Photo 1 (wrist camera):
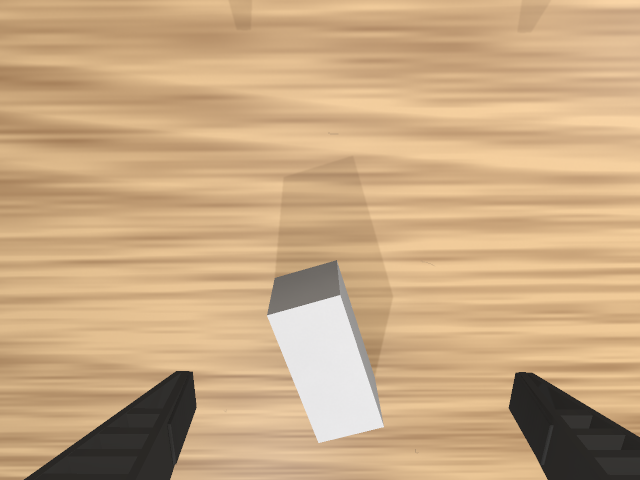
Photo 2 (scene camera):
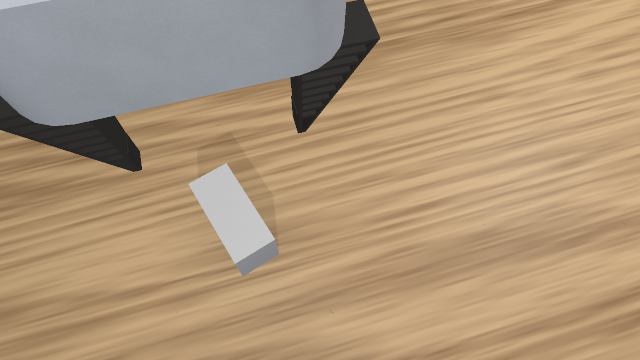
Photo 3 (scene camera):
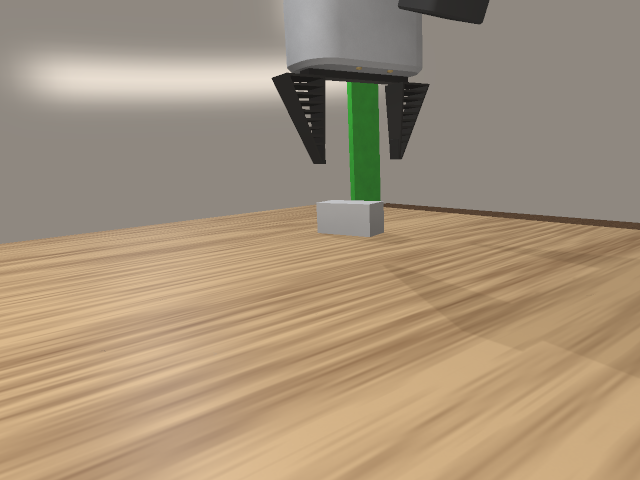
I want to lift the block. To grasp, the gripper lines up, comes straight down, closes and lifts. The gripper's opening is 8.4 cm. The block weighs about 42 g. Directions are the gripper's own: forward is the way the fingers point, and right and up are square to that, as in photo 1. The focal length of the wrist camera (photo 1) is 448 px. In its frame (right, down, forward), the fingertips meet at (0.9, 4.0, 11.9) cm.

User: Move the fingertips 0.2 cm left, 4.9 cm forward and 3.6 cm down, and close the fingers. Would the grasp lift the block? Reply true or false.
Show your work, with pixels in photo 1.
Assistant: Open fingertips: (229, 381) and (441, 382)
Their height above the table: 1.8 cm
Way in: clear.
The fingers overlap it by 1.1 cm from their tips.
Width at the pads: 3.0 cm
Once gripped, the pads press on it about 10° from head-on.
Weight: about 42 g
Center of mass: (327, 350), 1.3 cm horizontally from the middle of where it's gripped
The pads can hold that.
Answer: true

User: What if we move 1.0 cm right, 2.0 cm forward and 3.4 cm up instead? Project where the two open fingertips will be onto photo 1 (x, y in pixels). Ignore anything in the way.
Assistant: (238, 241) and (538, 243)

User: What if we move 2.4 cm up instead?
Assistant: (186, 310) and (526, 312)

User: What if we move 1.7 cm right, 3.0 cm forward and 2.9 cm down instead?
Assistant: (271, 398) and (510, 399)

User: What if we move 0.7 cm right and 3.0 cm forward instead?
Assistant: (240, 328) and (496, 329)

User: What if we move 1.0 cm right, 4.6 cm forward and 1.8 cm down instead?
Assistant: (256, 346) and (479, 347)

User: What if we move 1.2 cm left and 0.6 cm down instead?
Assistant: (151, 407) and (463, 408)

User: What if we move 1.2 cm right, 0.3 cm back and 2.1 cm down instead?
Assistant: (243, 460) and (547, 461)
